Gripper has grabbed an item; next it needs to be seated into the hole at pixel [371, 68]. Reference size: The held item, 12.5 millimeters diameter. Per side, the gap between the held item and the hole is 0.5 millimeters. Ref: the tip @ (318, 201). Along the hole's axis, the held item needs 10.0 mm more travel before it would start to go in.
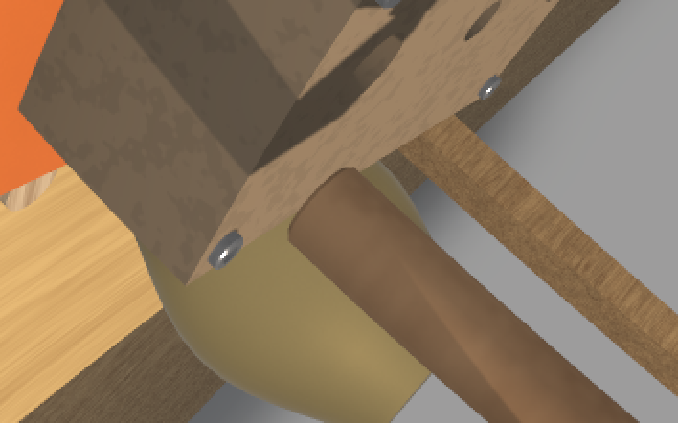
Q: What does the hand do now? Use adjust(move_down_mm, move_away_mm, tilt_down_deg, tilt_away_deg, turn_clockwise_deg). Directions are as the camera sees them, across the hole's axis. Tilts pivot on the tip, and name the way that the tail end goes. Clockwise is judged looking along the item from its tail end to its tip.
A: adjust(-17.7, 14.5, 0, 1, 0)

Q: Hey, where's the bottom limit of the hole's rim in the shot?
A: (339, 104)

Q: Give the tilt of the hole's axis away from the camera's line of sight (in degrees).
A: 76.0°

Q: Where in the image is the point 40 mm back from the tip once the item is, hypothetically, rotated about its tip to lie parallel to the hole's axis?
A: (555, 412)

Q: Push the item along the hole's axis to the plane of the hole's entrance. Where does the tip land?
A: (263, 148)

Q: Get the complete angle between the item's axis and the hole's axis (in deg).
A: 0.9°
